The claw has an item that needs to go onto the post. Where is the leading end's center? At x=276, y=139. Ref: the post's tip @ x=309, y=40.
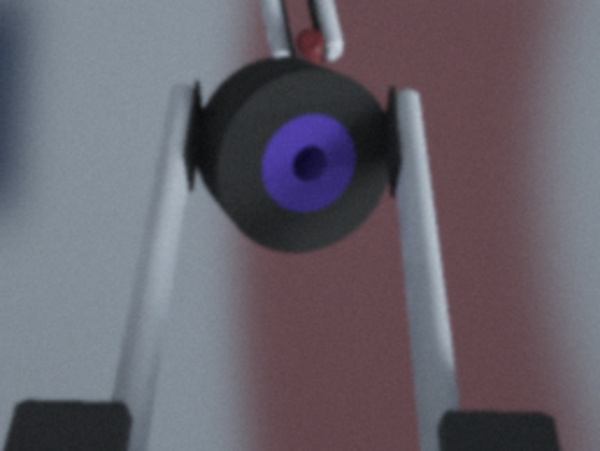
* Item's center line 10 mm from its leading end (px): x=293, y=152
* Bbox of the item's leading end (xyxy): [193, 56, 353, 220]
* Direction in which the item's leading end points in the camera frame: [-0.38, -0.20, 0.90]
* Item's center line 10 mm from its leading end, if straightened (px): x=275, y=134
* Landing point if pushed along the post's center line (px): x=278, y=148

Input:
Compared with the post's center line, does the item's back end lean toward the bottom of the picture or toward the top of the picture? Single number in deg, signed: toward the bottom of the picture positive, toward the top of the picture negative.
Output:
20.7

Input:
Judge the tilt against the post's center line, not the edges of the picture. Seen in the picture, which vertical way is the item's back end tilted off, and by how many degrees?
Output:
Down, 20.7°

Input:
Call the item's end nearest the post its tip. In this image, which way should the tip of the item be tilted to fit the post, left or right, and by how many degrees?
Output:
Right, 21.6 degrees

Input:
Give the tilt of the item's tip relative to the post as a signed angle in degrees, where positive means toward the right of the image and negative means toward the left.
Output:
-21.6°

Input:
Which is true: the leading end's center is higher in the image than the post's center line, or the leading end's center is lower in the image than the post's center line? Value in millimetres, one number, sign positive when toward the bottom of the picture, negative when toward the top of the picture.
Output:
27

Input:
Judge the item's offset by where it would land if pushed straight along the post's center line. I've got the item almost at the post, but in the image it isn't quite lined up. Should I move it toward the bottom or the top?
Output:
top
